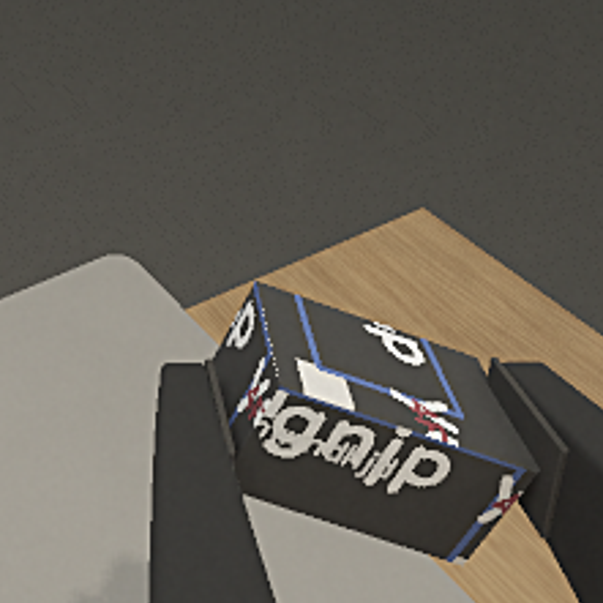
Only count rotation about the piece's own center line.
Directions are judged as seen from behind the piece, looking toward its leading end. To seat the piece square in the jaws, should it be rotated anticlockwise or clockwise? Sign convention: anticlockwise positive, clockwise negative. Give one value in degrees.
+20
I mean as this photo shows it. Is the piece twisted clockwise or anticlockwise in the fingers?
Clockwise
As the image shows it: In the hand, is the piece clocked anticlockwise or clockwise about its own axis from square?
Clockwise
